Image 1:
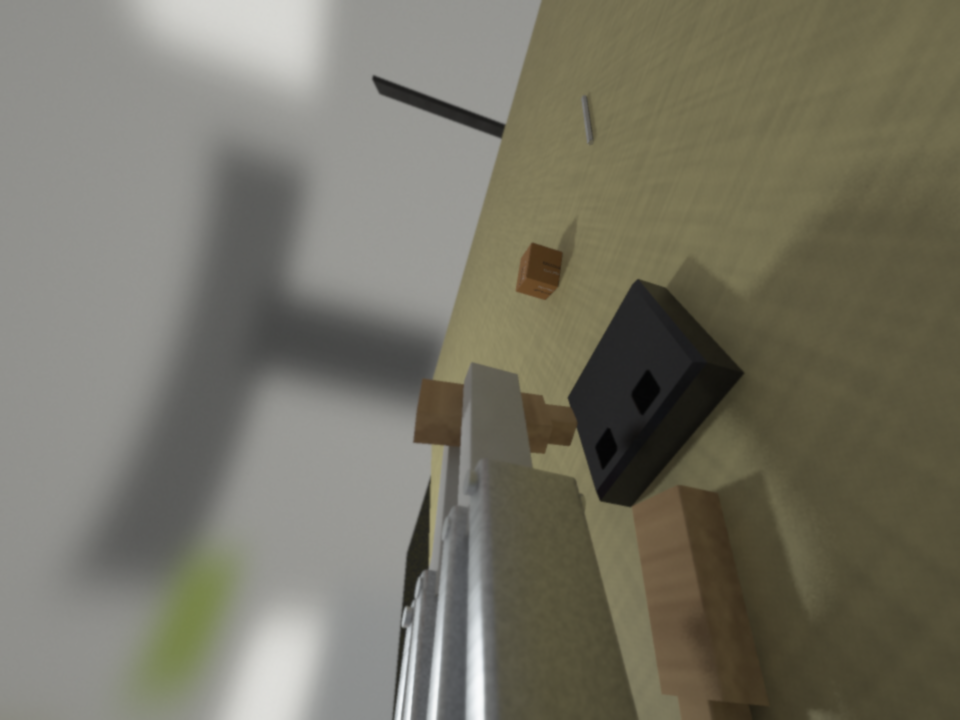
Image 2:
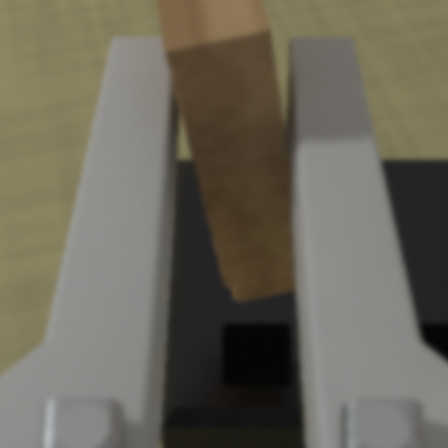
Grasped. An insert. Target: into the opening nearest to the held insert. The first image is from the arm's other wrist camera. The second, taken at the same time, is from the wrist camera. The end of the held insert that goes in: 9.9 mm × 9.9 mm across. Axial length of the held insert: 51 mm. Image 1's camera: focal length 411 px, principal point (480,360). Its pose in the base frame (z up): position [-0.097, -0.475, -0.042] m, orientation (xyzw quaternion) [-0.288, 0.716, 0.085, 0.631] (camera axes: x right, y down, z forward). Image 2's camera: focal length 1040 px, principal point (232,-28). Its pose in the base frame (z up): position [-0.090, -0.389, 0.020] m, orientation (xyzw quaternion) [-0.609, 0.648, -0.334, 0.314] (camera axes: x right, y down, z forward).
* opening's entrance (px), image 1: (605,448)
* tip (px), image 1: (570,426)
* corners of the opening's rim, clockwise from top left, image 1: (608,425), (618,449), (602,471), (594,446)
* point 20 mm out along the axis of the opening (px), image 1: (549,435)
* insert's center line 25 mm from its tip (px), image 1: (496,418)
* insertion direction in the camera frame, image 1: [0.95, 0.24, 0.19]
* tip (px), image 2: (263,269)
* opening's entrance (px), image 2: (256,353)
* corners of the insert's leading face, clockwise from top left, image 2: (227,251), (289,237), (301,288), (236,302)
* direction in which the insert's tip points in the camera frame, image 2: [0.15, 0.81, 0.57]
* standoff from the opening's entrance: 11.8 mm
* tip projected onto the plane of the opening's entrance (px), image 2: (262,320)
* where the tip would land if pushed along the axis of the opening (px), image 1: (602,433)
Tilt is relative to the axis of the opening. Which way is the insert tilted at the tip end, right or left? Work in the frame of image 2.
Right
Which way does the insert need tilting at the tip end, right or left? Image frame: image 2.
Left
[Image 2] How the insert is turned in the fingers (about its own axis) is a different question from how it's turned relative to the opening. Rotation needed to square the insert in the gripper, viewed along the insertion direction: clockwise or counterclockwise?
Clockwise
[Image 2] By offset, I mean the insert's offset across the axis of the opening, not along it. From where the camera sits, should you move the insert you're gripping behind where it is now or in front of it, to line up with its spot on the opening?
In front
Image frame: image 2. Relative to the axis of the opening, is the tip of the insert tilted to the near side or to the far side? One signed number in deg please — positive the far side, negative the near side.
0.0
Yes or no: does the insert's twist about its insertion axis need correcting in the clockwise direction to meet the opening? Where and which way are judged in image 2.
Yes
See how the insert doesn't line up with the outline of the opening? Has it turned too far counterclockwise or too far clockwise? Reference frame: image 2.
counterclockwise
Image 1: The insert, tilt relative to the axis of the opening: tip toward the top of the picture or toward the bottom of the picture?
up
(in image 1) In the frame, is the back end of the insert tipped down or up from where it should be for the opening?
down
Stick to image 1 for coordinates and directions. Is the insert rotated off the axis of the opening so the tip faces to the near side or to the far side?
near side
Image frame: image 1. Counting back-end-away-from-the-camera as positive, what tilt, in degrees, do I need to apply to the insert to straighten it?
-5.9 degrees
